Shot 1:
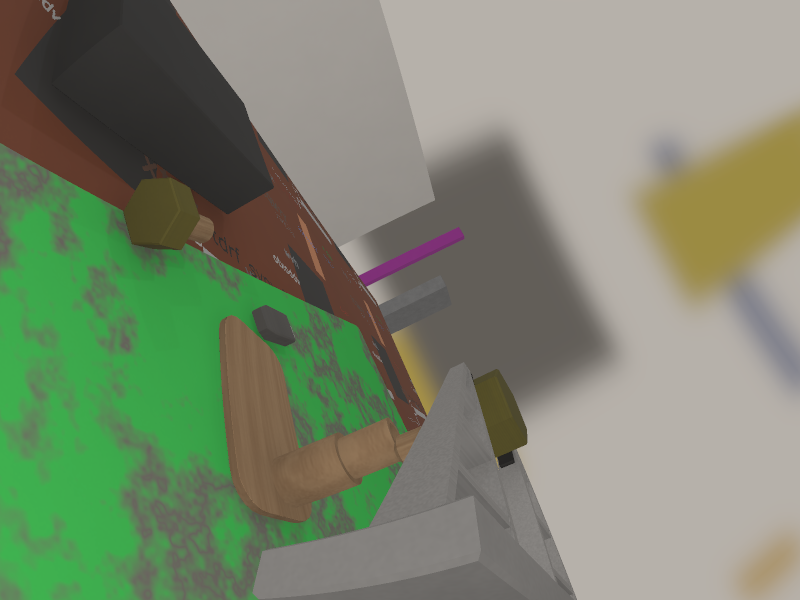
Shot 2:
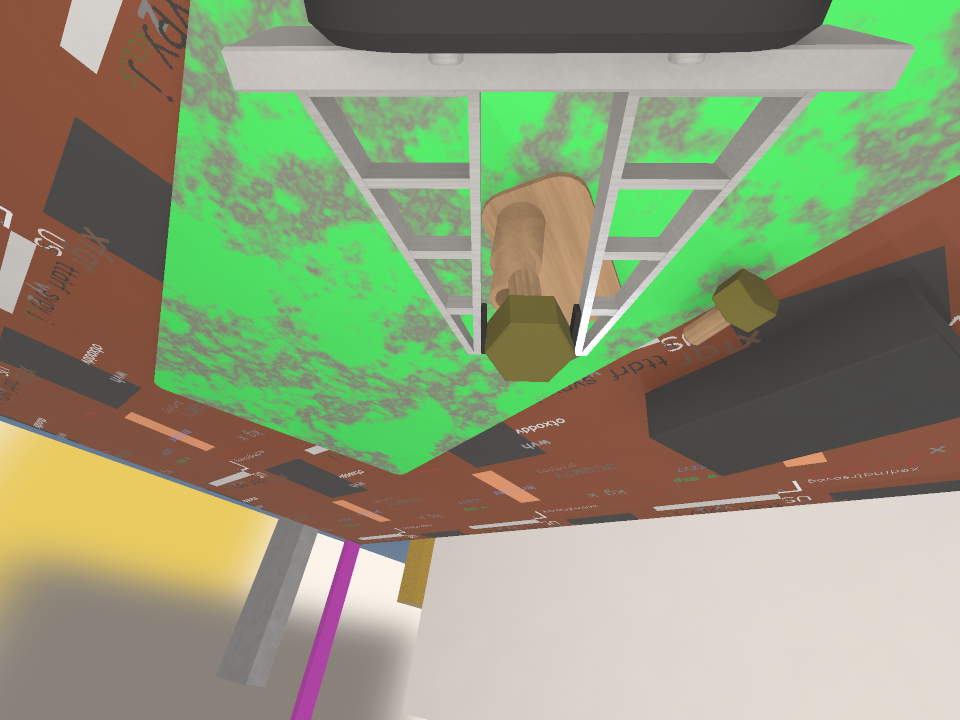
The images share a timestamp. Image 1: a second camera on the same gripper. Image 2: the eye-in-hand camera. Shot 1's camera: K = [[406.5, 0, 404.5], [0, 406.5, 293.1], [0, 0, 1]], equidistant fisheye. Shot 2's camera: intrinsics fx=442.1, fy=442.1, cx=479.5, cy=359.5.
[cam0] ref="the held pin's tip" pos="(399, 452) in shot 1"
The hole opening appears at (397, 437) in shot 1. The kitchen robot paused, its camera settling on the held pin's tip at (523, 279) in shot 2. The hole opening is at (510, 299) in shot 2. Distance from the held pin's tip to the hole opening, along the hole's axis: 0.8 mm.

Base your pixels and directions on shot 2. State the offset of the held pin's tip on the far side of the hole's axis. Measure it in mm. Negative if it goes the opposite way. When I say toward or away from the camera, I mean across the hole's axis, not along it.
-10
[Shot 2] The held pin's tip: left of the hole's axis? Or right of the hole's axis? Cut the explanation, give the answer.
Right
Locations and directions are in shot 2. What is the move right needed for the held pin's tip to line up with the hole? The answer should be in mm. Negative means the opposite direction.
-3
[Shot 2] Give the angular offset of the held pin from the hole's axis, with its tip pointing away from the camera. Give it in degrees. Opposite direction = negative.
10.9
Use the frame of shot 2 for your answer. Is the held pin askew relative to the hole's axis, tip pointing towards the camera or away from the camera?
Away
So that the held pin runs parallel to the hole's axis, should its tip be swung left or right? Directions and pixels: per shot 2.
Right
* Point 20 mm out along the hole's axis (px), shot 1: (455, 411)
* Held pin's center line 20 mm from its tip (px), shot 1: (462, 427)
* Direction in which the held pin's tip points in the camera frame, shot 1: [-0.86, 0.46, 0.23]
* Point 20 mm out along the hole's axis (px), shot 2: (504, 347)
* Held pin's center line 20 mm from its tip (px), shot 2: (527, 318)
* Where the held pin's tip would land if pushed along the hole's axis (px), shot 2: (523, 277)
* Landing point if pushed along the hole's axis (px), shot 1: (397, 453)
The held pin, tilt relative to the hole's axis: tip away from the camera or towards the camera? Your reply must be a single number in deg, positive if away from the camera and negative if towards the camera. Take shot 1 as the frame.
12.4
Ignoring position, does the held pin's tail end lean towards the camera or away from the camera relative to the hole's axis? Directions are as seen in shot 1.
Towards
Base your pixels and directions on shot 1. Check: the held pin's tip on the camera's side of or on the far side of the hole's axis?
Camera's side
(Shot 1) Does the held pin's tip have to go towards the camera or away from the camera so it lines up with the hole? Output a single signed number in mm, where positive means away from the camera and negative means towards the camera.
10
